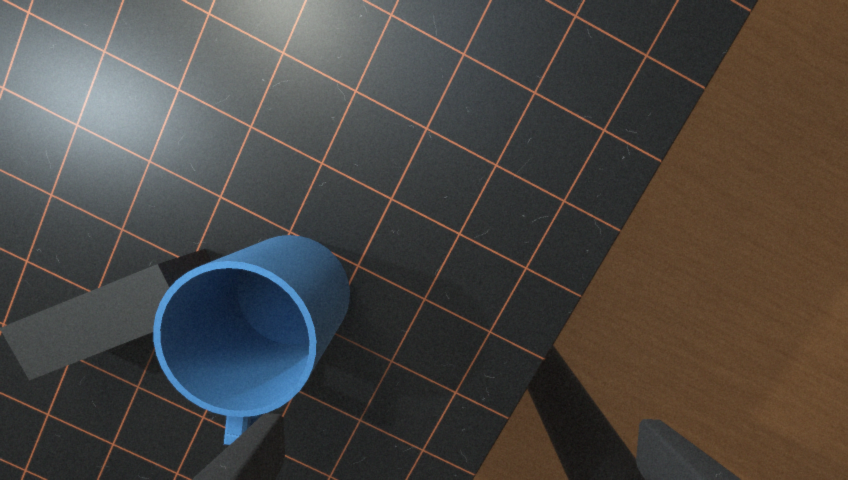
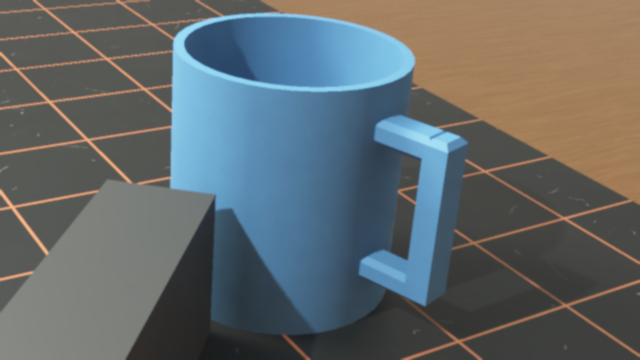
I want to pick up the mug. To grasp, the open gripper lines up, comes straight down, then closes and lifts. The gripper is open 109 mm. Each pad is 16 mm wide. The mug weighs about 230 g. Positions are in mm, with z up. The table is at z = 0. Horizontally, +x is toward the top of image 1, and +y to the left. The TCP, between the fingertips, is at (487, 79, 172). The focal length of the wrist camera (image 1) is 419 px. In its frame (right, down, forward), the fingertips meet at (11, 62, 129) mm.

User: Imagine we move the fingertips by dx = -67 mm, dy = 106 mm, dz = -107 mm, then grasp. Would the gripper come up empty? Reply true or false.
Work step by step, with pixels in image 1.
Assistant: Open fingertips: (173, 426) and (357, 429)
Their height above the table: 65 mm
Way in: clear.
The fingers overlap it by 13 mm from their tips.
Width at the pads: 11 mm
Once gripped, the pads press on it head-on.
Weight: about 230 g
Center of mass: (271, 317), 57 mm horizontally from the middle of where it's gripped
The pads can hold that.
Answer: false

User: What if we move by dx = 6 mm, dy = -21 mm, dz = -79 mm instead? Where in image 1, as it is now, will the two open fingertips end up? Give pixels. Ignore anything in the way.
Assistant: (380, 326) and (602, 329)

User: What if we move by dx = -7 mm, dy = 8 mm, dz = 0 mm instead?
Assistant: (260, 457) and (610, 462)
